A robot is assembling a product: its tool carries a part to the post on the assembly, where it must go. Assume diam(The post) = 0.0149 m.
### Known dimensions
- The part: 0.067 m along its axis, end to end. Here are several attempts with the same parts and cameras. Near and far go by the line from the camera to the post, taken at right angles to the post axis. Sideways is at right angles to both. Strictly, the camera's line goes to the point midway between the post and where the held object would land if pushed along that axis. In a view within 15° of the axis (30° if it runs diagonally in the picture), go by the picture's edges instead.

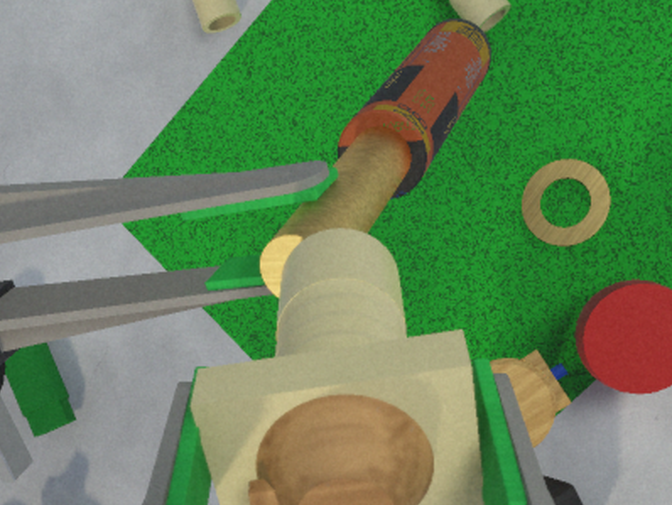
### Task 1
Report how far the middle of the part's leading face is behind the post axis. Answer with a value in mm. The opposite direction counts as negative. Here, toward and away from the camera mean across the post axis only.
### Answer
-6.3
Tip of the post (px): [296, 271]
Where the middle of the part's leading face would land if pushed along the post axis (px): [346, 272]

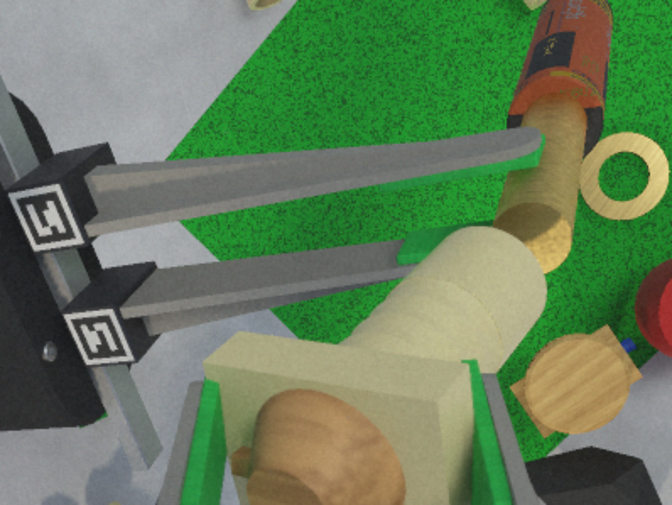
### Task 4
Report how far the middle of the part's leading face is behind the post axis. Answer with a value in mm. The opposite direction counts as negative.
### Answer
2.7
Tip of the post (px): [530, 239]
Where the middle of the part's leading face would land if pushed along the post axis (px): [497, 247]

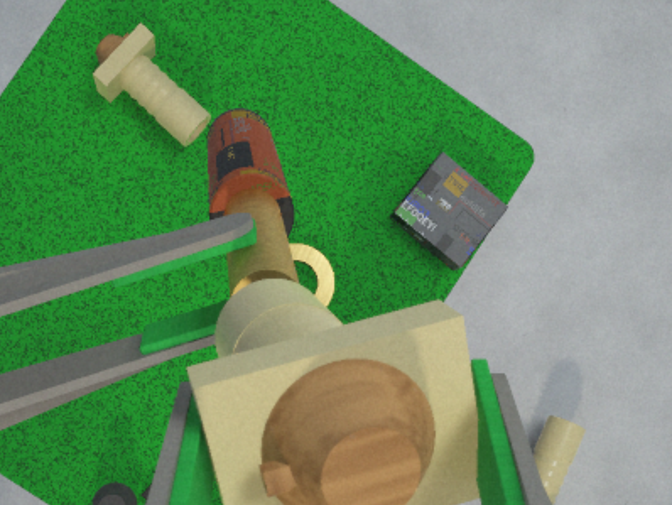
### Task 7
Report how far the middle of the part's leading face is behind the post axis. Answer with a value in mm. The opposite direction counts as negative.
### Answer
0.0
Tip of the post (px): [267, 304]
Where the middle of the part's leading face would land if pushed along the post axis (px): [266, 304]

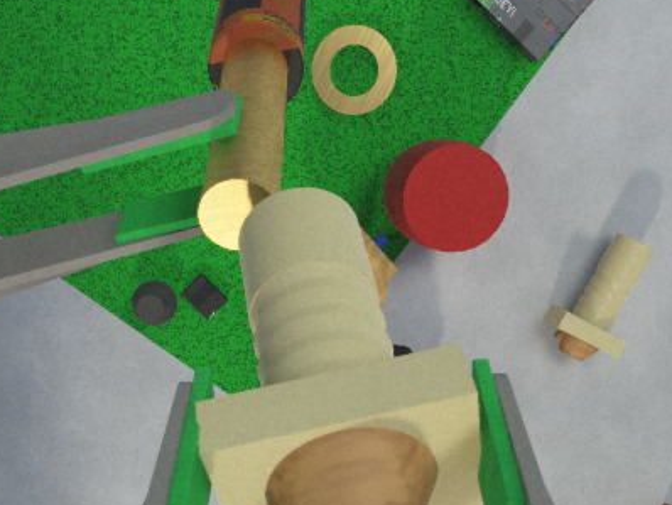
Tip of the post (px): [238, 216]
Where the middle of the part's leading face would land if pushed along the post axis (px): [299, 217]

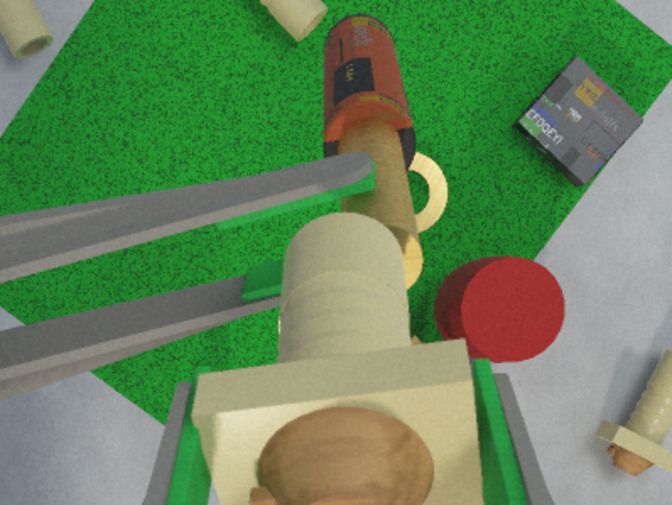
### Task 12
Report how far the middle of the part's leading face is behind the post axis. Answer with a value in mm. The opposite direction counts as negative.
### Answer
-1.6
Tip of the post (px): [382, 262]
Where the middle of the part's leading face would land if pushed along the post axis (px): [343, 258]

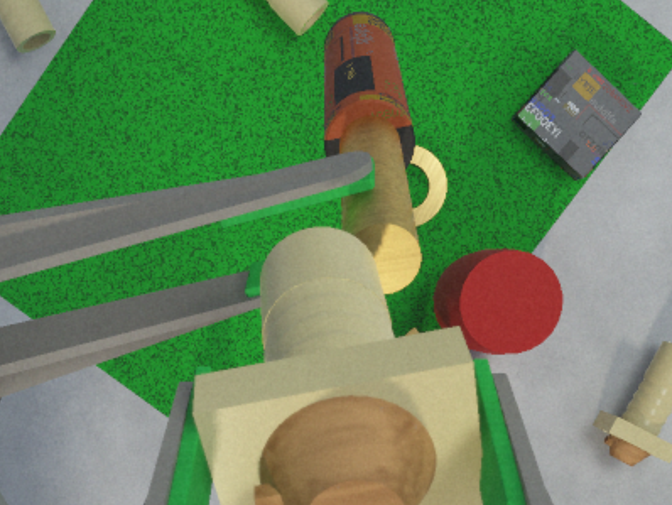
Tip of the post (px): [382, 259]
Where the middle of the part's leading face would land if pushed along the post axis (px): [319, 260]

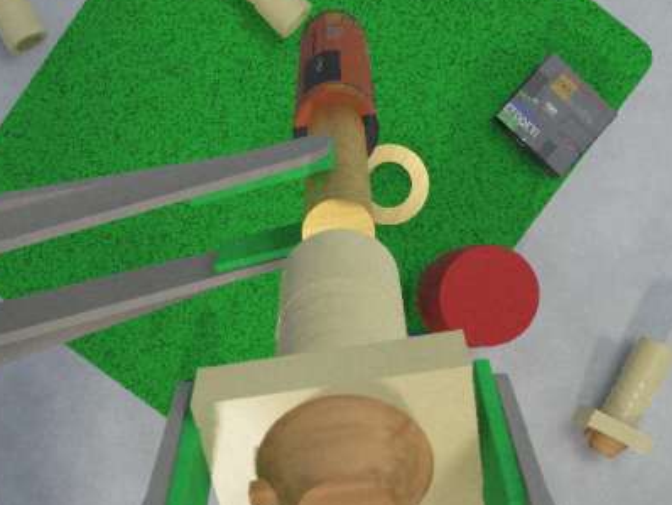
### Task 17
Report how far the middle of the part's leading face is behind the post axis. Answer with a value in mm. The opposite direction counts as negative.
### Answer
0.0
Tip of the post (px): [338, 233]
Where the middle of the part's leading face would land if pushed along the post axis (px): [338, 233]

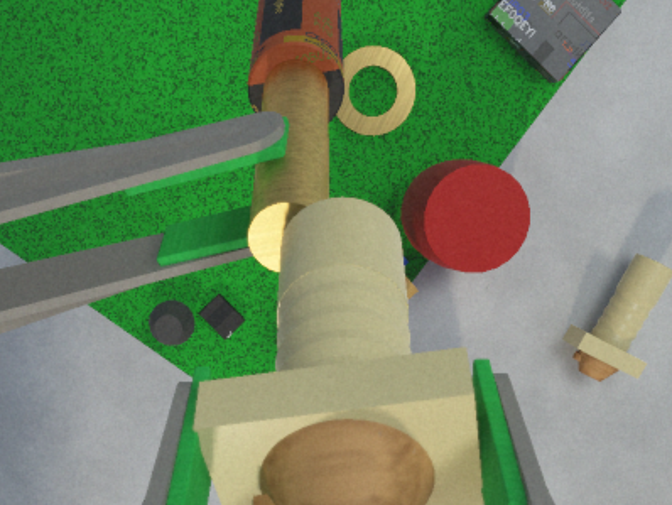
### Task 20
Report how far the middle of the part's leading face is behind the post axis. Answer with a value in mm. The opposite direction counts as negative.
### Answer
1.1
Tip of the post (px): [289, 238]
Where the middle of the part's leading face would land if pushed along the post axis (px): [340, 244]
